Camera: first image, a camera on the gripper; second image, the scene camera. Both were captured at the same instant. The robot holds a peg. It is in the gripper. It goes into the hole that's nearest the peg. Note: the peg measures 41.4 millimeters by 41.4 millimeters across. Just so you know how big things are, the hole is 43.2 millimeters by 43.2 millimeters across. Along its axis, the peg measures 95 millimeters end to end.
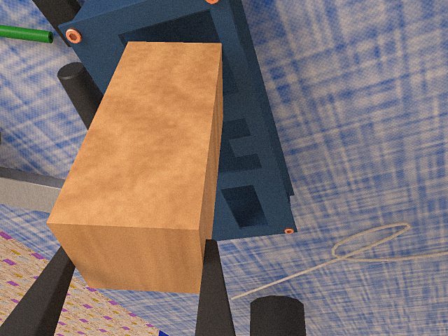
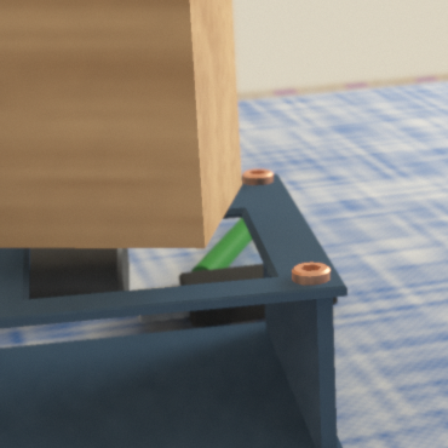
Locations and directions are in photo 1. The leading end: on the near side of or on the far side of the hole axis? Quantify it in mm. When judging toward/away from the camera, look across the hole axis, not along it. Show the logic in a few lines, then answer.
Photo 1: leading end at [179, 81], hole at [181, 65]
Photo 2: leading end at [117, 213], hole at [144, 249]
Let g be the gap along the axis, d the offset away from photo 1's camera, and s the offset to the right in photo 1
s ≈ 0.9 mm
In photo 1 it looks 7.8 mm out along the axis: 0.56 g + 0.83 d = 7.8
In photo 2 it looks 7.2 mm out along the axis: 0.95 g + 0.16 d - 0.26 s = 7.2
Solving: g = 7.0 mm, d = 4.6 mm
Answer: Far side, 4.6 mm

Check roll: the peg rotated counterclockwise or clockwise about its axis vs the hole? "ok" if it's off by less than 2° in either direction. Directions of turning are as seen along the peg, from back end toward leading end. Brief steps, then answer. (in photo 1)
Across its leading end, its midline runs from [137, 80] to [222, 83]
Matched to the hole, that would run from [141, 91] to [220, 72]
So it's rolled about 17° clockwise
Answer: Clockwise

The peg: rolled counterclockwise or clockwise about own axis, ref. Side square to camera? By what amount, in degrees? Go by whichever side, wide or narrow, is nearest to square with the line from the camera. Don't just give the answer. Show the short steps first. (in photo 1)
Across its leading end, its midline runs from [137, 80] to [222, 83]
Square to the camera, that would run from [136, 70] to [220, 93]
So it's rolled about 17° counterclockwise
Answer: Counterclockwise, 17°

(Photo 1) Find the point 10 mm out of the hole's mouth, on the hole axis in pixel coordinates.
[178, 77]

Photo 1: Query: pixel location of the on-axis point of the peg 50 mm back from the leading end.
[161, 157]

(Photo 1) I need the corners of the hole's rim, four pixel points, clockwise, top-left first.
[120, 36], [209, 10], [236, 91], [159, 108]

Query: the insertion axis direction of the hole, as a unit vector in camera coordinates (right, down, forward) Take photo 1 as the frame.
[0.06, -0.74, 0.67]

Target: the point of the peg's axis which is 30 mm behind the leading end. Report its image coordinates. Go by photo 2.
[104, 57]

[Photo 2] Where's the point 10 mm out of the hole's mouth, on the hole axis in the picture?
[140, 199]

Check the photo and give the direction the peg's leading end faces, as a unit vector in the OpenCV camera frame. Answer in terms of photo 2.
[0.01, 0.94, 0.34]

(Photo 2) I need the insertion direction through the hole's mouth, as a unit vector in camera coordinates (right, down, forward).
[0.01, 0.94, 0.34]

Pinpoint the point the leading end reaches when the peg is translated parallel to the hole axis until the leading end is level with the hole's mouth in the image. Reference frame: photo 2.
[120, 248]

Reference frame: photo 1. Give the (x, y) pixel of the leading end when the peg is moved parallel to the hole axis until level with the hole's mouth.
[181, 73]

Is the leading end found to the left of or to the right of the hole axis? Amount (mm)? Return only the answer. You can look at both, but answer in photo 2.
Left, 4.5 mm

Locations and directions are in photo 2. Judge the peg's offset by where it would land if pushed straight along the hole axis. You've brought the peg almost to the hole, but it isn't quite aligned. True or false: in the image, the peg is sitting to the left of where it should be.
True
